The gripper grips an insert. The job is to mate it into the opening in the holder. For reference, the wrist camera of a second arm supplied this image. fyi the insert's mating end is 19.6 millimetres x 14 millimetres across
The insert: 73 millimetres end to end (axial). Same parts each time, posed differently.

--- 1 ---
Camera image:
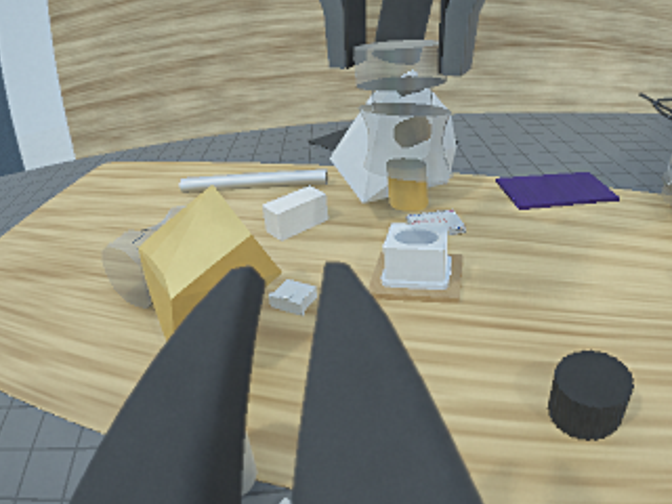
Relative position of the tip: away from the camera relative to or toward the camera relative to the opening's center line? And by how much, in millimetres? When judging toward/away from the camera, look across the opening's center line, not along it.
2 mm away

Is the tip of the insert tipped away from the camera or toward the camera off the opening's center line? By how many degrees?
3 deg toward

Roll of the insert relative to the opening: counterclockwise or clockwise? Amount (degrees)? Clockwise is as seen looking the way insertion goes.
28 deg clockwise

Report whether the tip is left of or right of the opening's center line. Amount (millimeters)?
3 mm left

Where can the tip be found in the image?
[408, 204]

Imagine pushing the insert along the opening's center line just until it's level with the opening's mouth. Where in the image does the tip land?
[409, 233]

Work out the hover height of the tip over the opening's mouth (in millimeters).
15

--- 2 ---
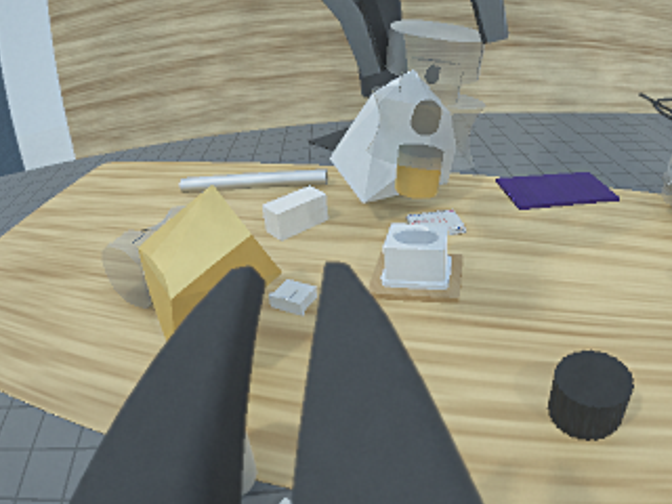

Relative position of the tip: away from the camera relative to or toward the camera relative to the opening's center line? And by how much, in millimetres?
0 mm

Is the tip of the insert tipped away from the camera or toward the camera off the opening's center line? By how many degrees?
5 deg away

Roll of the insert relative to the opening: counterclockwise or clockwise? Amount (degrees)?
1 deg counterclockwise

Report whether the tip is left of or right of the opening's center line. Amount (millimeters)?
0 mm

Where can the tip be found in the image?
[415, 191]

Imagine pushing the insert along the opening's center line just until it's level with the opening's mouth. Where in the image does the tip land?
[416, 235]

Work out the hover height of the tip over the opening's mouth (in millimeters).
23

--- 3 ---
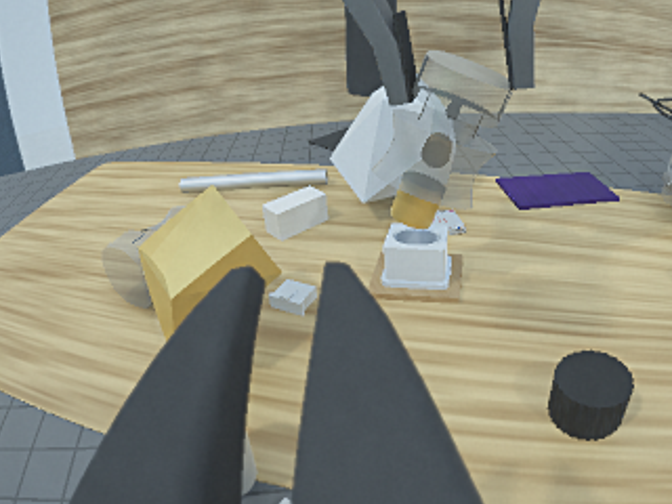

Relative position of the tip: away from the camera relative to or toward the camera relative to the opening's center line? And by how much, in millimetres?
5 mm toward

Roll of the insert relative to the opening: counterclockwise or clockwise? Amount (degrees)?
1 deg clockwise

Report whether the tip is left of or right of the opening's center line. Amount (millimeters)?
3 mm left

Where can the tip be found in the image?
[410, 219]

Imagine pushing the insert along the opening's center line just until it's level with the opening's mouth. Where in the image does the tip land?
[410, 241]

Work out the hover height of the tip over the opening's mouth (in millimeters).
12

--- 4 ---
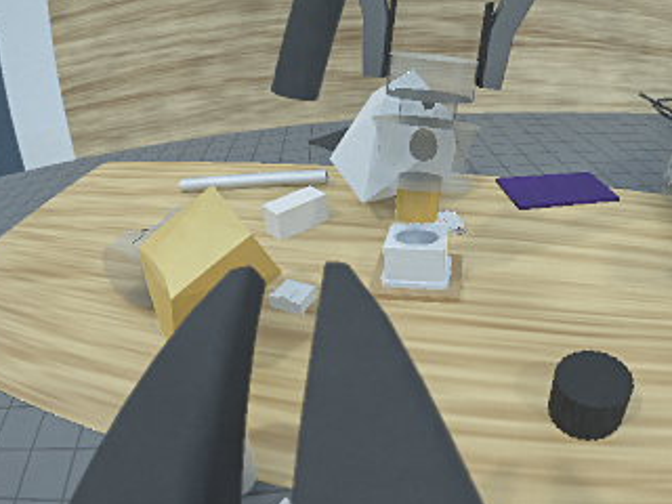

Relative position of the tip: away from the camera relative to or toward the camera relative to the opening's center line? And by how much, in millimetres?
2 mm toward

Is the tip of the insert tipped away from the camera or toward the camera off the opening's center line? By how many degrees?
6 deg toward

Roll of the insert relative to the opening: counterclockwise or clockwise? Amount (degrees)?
7 deg counterclockwise

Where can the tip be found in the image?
[416, 218]

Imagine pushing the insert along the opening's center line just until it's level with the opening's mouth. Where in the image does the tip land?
[416, 237]

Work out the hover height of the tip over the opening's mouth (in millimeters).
10

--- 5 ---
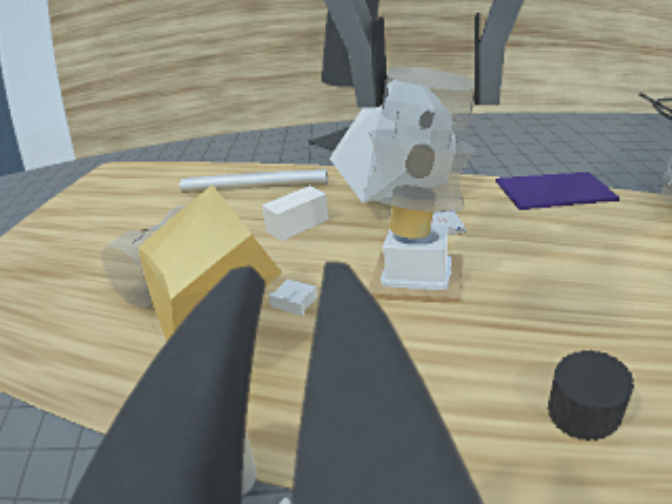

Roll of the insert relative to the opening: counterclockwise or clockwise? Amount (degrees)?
0 deg

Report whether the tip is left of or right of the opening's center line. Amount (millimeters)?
3 mm left

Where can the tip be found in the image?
[409, 230]

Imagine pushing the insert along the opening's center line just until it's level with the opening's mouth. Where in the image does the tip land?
[409, 235]

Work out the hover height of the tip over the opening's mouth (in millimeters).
3

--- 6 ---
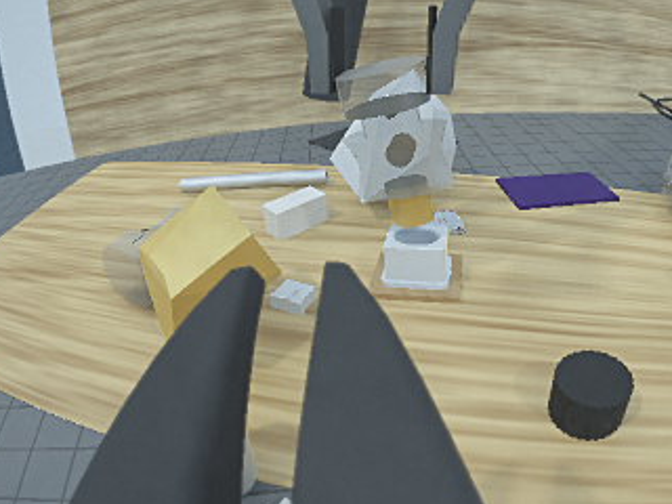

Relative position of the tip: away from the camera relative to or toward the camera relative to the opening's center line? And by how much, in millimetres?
2 mm away

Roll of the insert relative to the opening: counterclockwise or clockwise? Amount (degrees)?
0 deg

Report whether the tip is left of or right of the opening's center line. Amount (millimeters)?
1 mm left

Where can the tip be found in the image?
[414, 220]

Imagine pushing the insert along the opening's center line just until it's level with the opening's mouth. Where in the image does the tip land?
[414, 233]

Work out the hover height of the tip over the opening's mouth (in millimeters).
7

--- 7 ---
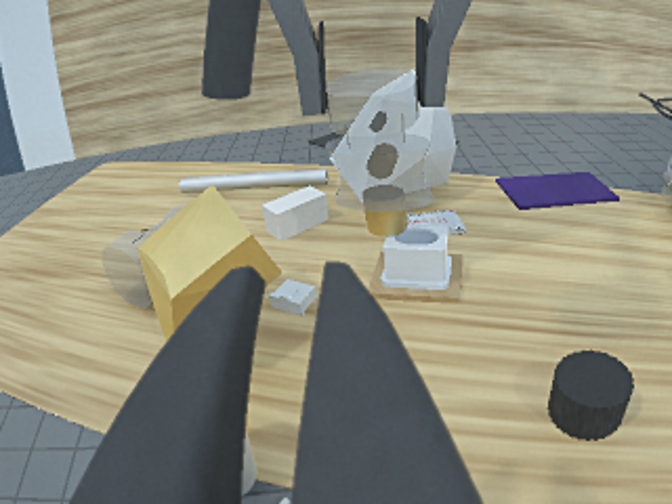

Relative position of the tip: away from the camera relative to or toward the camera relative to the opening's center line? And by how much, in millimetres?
6 mm away

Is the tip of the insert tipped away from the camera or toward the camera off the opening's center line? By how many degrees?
5 deg away

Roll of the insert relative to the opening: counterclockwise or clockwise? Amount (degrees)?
2 deg clockwise

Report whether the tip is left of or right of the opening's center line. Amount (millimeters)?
14 mm left

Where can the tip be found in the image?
[387, 228]

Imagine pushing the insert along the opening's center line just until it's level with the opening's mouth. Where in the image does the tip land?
[387, 230]

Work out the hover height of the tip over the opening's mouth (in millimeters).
1
